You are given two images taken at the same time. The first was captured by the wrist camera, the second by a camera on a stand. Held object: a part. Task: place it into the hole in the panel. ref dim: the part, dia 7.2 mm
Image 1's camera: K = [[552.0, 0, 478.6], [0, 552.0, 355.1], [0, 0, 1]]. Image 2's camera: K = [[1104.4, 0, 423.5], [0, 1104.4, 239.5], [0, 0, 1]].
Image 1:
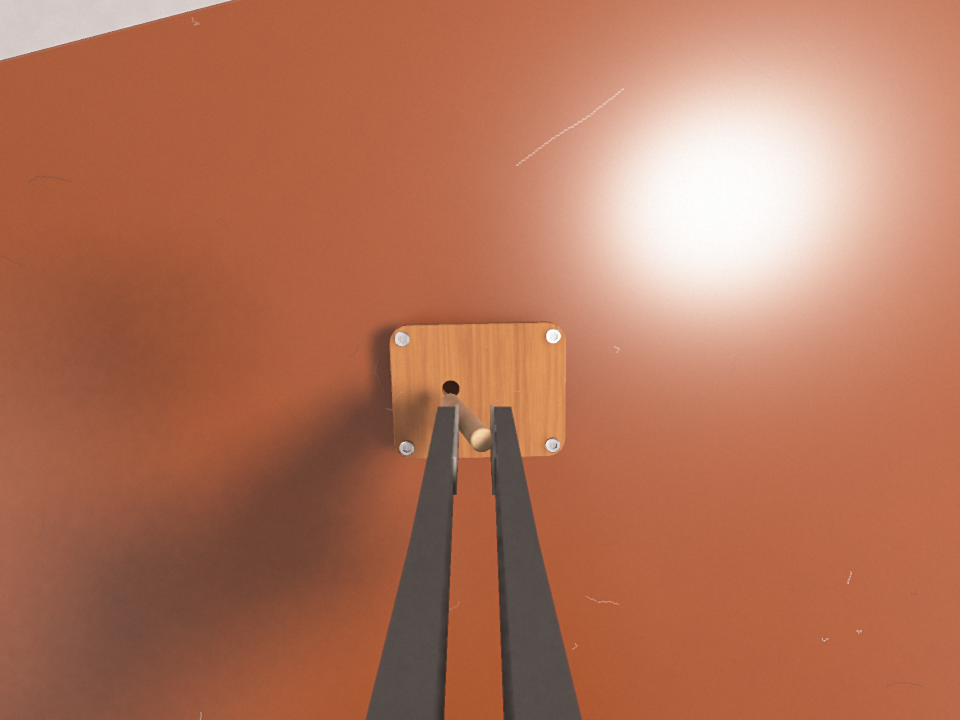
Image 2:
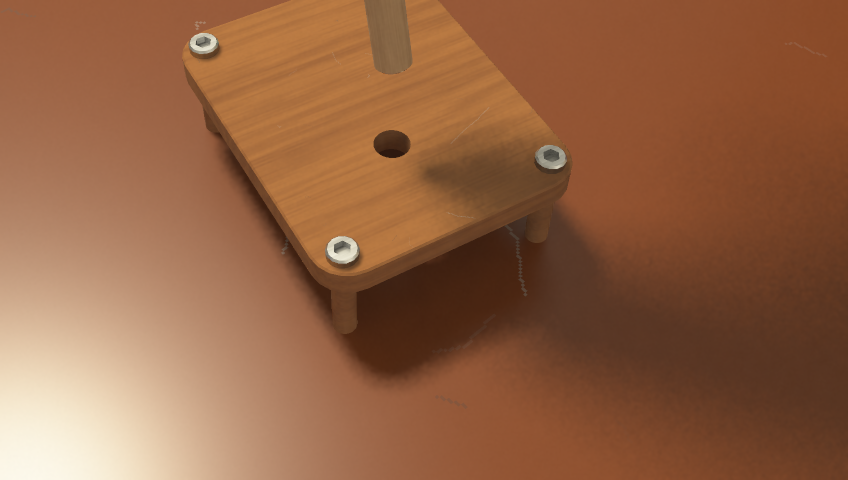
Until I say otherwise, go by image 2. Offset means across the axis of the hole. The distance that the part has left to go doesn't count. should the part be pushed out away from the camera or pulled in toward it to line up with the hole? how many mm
pulled in toward the camera, 0.6 mm
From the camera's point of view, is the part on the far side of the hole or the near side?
The far side
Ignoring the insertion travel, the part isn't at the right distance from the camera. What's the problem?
It's too far from the camera.
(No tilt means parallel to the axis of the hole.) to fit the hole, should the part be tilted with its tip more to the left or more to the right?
left
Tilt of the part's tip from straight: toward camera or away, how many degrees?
Toward, 11°
